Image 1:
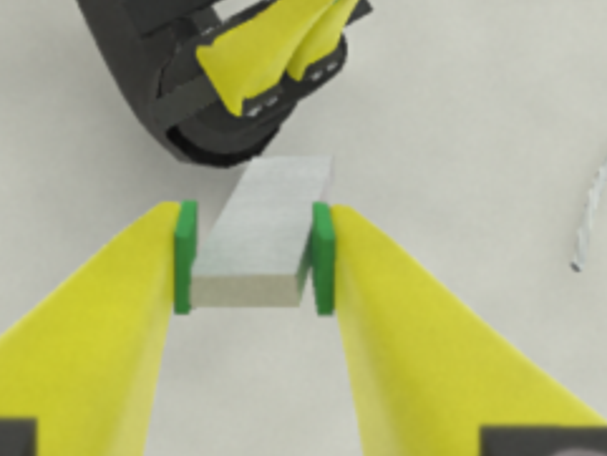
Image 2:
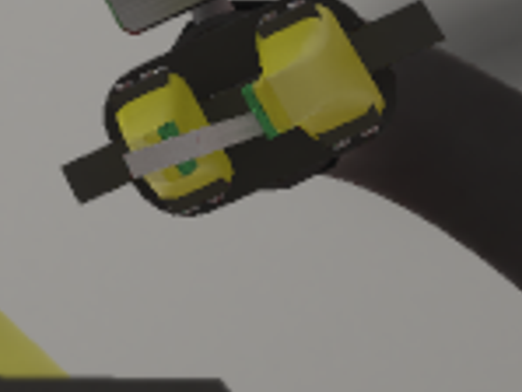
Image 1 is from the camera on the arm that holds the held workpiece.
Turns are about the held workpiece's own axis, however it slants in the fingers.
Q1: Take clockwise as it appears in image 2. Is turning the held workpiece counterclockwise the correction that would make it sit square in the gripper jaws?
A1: yes
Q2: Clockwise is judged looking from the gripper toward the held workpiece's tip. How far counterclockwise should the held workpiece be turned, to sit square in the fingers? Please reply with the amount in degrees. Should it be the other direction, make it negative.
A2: -5.6
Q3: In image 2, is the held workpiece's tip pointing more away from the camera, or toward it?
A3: toward
